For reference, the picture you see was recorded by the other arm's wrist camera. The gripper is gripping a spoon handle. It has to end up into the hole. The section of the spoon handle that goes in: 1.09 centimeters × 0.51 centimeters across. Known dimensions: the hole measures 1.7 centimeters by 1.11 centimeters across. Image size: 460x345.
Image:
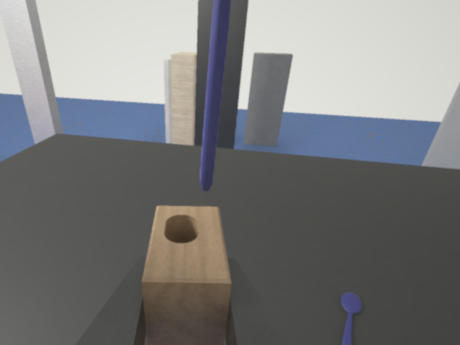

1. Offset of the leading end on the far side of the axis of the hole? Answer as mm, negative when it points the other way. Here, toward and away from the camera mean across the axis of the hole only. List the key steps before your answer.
Leading end at [205, 187], hole at [181, 227]
Gap along the axis ≈ 1.8 mm
Pushed straight in, it lands at [205, 191]
Its miss has a component of 36.7 px farther from the camera
Scale that way ≈ 1.35 px/mm
Offset = 36.7 / 1.35 = 27.2 mm
Answer: 27.2
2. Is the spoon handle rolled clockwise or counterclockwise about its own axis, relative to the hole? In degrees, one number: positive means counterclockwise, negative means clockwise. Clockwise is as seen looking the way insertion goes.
0
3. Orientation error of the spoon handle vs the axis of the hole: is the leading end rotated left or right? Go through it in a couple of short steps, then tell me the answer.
Leading end at [205, 187]
50 mm back along its center line: [217, 49]
If it were straight, that would be at [212, 49]
The difference has a component of 5.5 px right
At about 3.09 px/mm, that's 5.5 / 3.09 = 1.8 mm
Its rear end leans asin(1.8 / 50) = 2° that way, so its leading end points left
Answer: Left
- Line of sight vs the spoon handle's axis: 64 deg
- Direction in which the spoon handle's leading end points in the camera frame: [-0.05, 0.86, 0.51]
